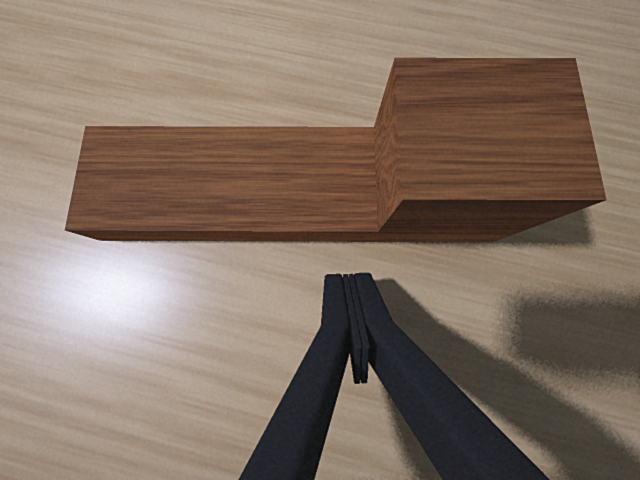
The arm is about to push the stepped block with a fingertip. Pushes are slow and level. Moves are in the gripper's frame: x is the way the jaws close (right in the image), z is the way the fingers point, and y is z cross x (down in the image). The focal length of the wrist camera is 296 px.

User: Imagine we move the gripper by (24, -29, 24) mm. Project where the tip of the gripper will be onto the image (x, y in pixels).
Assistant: (404, 186)

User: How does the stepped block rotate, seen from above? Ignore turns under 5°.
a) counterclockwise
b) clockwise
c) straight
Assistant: a
